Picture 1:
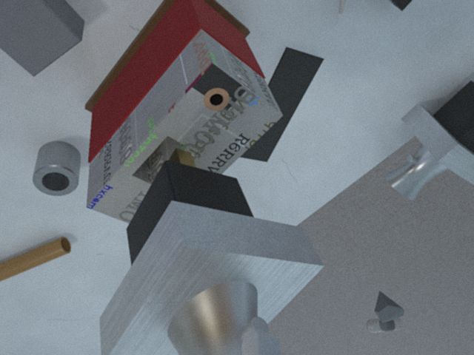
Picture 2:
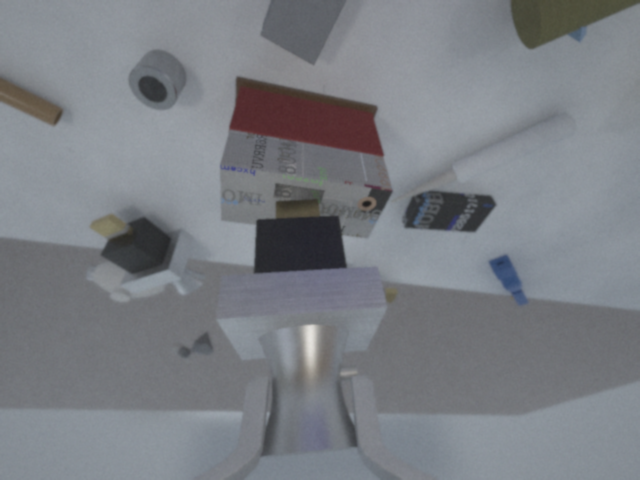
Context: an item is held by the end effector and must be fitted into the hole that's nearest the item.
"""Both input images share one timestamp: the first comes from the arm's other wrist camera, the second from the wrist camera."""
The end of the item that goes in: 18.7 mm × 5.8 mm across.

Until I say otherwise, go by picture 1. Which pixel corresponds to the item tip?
(171, 168)

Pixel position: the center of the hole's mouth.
(159, 161)

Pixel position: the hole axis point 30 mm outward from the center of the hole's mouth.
(166, 225)

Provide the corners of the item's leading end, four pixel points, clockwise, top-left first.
(175, 148), (189, 152), (168, 187), (154, 184)

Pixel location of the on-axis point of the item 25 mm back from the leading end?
(185, 219)

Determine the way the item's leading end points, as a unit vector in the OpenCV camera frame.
[-0.29, -0.66, 0.70]

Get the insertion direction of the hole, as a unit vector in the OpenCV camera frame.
[-0.21, -0.67, 0.71]

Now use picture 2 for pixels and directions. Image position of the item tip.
(297, 204)

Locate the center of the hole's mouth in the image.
(298, 194)

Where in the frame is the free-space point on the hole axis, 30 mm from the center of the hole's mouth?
(298, 248)

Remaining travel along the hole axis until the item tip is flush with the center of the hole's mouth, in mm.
0.9 mm

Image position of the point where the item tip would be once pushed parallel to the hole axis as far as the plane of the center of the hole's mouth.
(297, 202)

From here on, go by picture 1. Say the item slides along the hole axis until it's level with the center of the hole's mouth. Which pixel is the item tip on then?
(171, 167)

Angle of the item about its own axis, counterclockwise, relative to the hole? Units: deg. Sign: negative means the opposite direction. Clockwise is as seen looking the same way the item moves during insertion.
12

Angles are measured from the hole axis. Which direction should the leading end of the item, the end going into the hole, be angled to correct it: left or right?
right

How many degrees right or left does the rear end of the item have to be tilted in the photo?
5° left.

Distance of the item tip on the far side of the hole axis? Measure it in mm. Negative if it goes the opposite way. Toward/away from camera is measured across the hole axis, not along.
3.5
